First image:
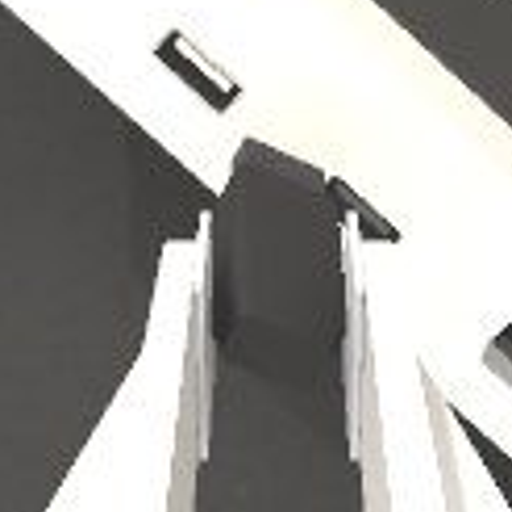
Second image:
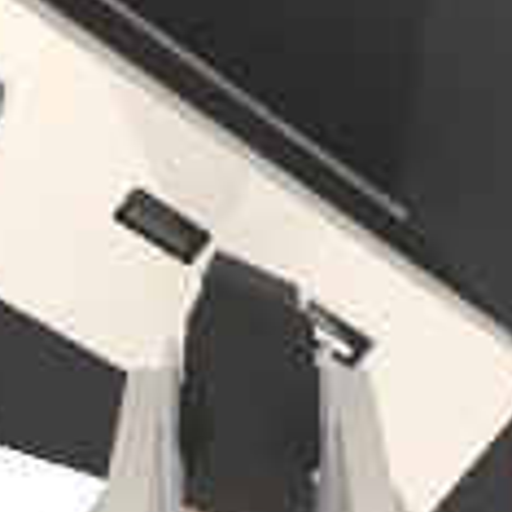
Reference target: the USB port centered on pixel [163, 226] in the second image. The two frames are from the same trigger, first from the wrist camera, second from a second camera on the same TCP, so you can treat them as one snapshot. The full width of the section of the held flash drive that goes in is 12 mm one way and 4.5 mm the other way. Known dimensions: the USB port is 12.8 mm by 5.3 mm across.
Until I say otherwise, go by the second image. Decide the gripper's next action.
Tilt the held flash drive's back end 16° to the right, pivoting on its tip. Twist it 13° clockwise, as seen from its back end. Shift the held flash drive 1.06 cm to the left and 0.76 cm toward the top of the picture. Then guide it straight in.
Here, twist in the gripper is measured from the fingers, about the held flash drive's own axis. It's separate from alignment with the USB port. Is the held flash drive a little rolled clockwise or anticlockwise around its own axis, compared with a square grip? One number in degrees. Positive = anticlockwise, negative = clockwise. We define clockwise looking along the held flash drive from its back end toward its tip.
-26
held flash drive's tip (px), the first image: [277, 165]
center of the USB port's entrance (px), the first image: [357, 216]
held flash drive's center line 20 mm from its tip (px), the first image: [277, 234]
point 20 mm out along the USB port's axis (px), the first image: [321, 284]
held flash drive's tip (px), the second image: [250, 281]
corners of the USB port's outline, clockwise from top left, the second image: [136, 184], [213, 235], [189, 267], [111, 217]
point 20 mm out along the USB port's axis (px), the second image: [202, 293]
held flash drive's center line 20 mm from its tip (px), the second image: [250, 353]
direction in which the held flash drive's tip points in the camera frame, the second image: [0.00, -0.43, 0.90]
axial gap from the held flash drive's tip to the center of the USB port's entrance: 0.30 cm
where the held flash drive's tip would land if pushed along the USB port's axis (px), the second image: [244, 271]
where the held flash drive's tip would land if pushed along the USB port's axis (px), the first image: [283, 157]
